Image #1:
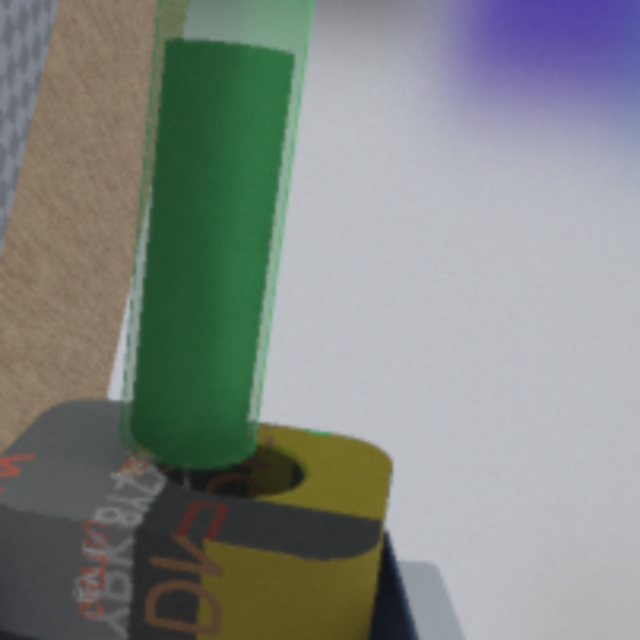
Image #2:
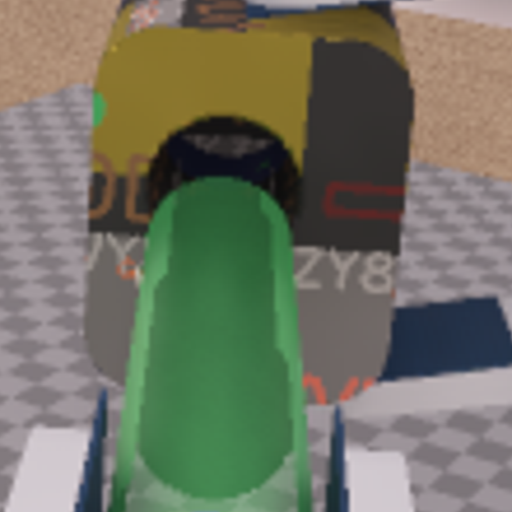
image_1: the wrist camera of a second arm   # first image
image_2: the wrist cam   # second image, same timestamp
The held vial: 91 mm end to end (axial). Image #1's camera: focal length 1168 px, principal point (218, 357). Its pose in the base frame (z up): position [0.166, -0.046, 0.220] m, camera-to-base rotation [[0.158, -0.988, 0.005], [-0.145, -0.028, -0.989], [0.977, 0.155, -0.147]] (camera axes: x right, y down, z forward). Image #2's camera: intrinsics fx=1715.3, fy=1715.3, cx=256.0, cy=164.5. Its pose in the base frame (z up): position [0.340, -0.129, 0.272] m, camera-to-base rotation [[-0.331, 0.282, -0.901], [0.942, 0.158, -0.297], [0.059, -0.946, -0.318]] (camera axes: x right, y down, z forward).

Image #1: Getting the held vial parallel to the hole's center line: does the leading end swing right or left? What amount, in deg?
2° right
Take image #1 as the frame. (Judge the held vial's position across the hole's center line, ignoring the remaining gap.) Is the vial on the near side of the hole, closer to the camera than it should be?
No
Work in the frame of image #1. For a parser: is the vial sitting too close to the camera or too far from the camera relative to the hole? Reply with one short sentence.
It is too far from the camera.
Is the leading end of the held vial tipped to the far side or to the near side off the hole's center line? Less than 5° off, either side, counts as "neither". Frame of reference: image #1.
neither
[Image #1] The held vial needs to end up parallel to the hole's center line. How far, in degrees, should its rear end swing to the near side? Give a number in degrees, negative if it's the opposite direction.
-1
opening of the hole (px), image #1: (231, 463)
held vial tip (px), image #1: (186, 445)
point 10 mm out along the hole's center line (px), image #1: (237, 391)
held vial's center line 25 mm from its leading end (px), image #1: (207, 259)
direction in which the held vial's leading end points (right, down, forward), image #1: [-0.11, 0.94, 0.33]
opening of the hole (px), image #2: (223, 191)
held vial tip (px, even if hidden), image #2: (219, 242)
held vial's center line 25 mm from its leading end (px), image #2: (216, 323)
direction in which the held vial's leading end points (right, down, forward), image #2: [-0.01, -0.31, 0.95]
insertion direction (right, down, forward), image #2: [0.01, -0.34, 0.94]
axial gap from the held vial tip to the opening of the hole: 1.6 mm
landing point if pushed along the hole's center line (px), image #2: (219, 237)
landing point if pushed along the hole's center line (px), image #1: (185, 456)
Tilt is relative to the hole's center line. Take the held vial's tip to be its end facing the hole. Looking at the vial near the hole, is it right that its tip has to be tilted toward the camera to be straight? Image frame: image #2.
Yes
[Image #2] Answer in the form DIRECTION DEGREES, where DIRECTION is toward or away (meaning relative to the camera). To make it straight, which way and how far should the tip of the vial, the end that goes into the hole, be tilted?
toward 2
